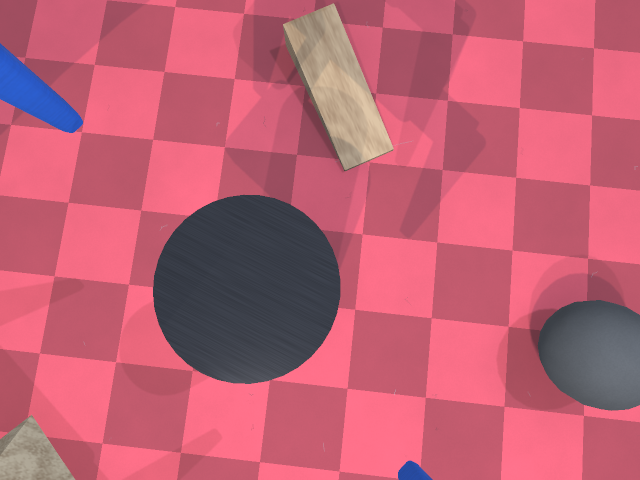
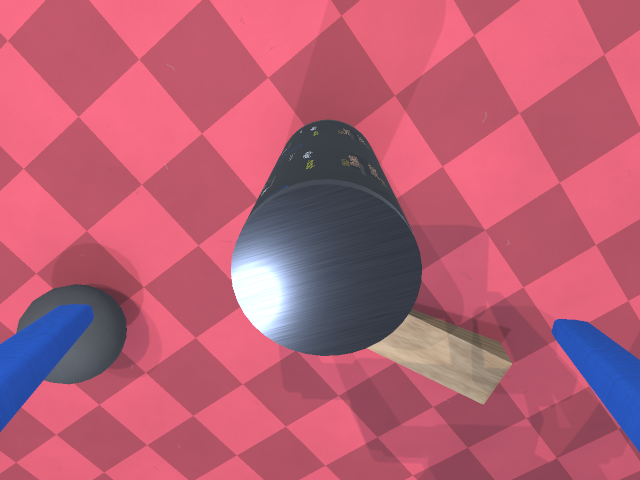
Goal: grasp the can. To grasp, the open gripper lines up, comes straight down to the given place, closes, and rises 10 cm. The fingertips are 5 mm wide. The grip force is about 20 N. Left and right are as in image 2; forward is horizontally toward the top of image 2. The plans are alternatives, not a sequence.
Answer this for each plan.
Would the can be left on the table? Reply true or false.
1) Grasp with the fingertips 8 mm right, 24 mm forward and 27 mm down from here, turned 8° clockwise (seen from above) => true
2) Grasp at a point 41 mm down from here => false
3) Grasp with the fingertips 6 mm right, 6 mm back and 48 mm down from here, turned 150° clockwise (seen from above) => false
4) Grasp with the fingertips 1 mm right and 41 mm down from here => false
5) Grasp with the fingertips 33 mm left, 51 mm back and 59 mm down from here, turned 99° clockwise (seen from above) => true
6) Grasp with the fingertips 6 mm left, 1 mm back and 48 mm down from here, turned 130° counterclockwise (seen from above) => false
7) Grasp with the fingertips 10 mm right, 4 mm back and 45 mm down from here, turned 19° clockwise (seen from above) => false
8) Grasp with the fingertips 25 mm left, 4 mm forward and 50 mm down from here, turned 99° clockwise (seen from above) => true
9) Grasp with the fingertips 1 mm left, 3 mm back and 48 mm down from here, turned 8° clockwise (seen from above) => false
